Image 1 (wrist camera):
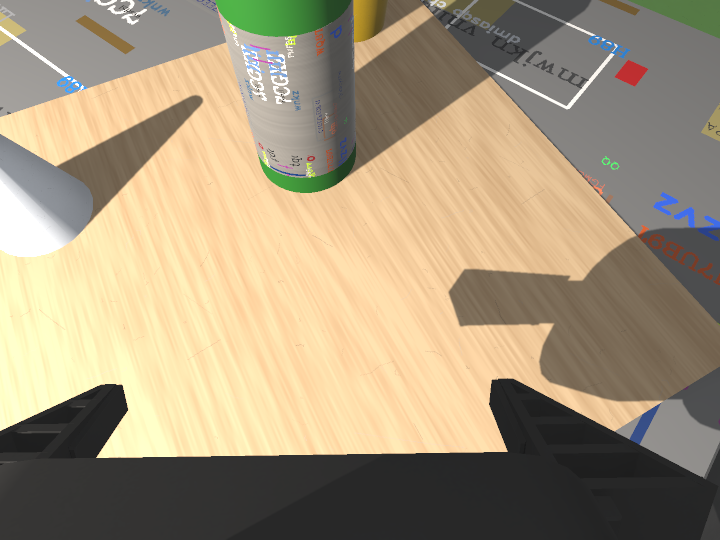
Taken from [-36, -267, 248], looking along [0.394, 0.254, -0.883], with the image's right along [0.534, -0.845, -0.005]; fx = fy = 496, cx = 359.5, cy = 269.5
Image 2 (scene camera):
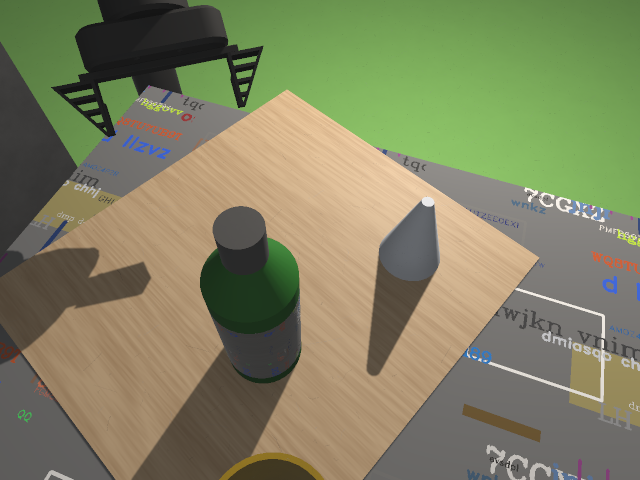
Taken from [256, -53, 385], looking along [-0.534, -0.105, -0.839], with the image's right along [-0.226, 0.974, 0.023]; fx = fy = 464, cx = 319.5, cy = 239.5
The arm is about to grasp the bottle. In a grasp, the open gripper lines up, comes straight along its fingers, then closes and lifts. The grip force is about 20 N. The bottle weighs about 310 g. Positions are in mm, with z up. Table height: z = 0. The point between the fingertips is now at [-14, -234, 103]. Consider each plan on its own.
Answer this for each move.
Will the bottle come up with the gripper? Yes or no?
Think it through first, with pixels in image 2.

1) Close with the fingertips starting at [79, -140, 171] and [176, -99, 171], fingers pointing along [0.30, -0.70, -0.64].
Open fingertips: [238, 165] and [256, 326]
Their height above the table: 171 mm
Way in: clear.
The fingers overlap it by 16 mm from their tips.
Width at the pads: 27 mm
Once gripped, the pads press on it head-on.
Weight: about 310 g
Center of mass: [257, 311]
The pads can hold that.
Answer: Yes

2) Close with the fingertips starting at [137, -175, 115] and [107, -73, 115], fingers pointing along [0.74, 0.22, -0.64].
Open fingertips: [170, 279] and [331, 272]
Their height above the table: 115 mm
Way in: clear.
The fingers overlap it by 27 mm from their tips.
Width at the pads: 60 mm
Once gripped, the pads press on it about 10° from head-on.
Weight: about 310 g
Center of mass: [257, 311]
The pads can hold that.
Answer: Yes

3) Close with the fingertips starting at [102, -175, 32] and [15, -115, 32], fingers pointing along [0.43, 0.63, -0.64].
Open fingertips: [211, 290] and [304, 221]
Their height above the table: 32 mm
Way in: clear.
Between the pads: nothing. They close 33 mm short of it.
Answer: No
